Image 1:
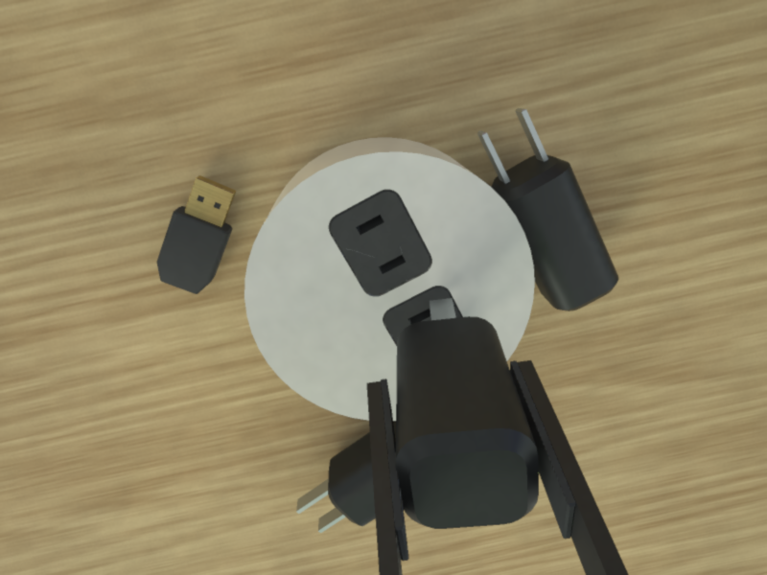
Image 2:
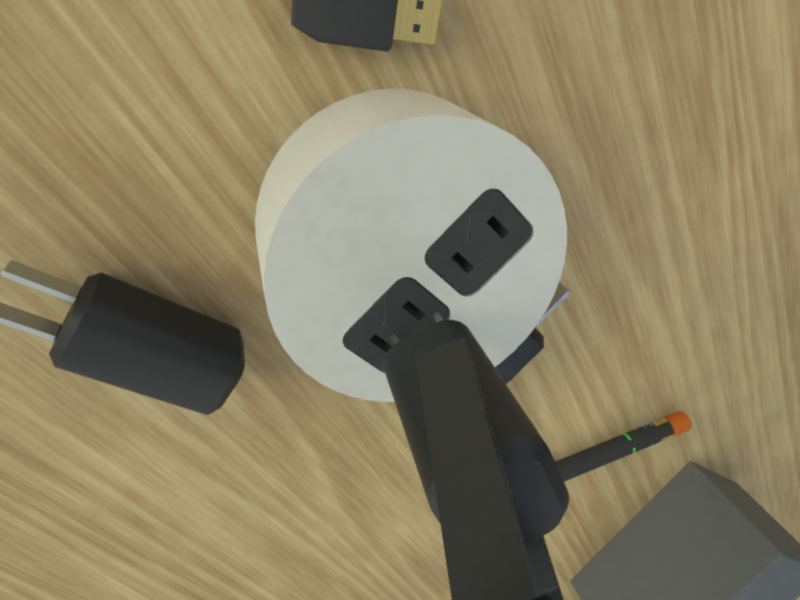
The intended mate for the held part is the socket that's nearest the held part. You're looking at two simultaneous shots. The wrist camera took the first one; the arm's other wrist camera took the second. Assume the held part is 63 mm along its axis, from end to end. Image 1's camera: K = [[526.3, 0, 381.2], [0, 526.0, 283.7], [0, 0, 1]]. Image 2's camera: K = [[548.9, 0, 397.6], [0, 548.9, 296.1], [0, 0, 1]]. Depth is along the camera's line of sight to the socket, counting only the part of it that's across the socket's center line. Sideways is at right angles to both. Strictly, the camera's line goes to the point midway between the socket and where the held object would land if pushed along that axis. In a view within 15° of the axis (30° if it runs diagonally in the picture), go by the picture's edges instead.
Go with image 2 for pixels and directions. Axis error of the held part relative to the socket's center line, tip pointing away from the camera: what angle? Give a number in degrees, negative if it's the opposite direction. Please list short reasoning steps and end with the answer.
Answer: Tip at [418, 332]
10 mm back along its center line: [427, 351]
If it were straight, that would be at [430, 353]
The difference has a component of 3.1 px closer to the camera
At about 3.04 px/mm, that's 3.1 / 3.04 = 1.0 mm
Its rear end leans asin(1.0 / 10) = 6° that way, so its tip points farther from the camera
Answer: 6

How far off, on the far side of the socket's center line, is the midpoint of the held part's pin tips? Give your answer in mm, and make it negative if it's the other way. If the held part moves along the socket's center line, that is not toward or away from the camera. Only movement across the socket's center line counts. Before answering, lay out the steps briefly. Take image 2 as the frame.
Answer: Image 2: tip at [418, 332], socket at [397, 327]
Image 1: tip at [442, 321], socket at [430, 334]
Let g be the gap along the axis, d the offset away from image 2's camera, and s the offset to the right in image 2
s ≈ 4.3 mm
In image 2 it looks 3.8 mm out along the axis: 0.59 g + 0.8 d - 0.02 s = 3.8
In image 1 it looks 4.3 mm across the axis (right is positive): 0.98 d + 0.18 s = 4.3
Solving: g = 1.7 mm, d = 3.6 mm
Answer: 3.6

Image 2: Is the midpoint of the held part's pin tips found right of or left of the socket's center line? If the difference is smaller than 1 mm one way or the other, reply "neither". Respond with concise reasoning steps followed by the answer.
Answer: Tip at [418, 332], socket at [397, 327]
Gap along the axis ≈ 1.7 mm
Pushed straight in, it lands at [416, 329]
Its miss has a component of 16.0 px right
Scale that way ≈ 3.72 px/mm
Offset = 16.0 / 3.72 = 4.3 mm
Answer: Right

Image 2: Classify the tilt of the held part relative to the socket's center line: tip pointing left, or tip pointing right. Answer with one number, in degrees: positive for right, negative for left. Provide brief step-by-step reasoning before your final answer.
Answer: Tip at [418, 332]
10 mm back along its center line: [427, 351]
If it were straight, that would be at [430, 353]
The difference has a component of 1.4 px left
At about 3.96 px/mm, that's 1.4 / 3.96 = 0.4 mm
Its rear end leans asin(0.4 / 10) = 2° that way, so its tip points right
Answer: 2

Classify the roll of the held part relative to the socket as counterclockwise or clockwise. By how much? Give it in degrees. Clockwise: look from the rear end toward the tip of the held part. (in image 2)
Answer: 20° clockwise

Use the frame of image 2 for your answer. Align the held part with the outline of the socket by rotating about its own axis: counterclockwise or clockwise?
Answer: Counterclockwise

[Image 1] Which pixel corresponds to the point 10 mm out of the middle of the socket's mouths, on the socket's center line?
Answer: [436, 350]

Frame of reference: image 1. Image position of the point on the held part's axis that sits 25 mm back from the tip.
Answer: [450, 370]

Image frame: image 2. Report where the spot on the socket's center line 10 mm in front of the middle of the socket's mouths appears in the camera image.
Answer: [408, 348]

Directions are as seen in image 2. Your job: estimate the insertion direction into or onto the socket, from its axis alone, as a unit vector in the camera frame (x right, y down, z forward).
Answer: [-0.28, -0.48, 0.83]

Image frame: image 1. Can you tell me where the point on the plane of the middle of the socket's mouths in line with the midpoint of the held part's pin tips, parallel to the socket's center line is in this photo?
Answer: [441, 318]
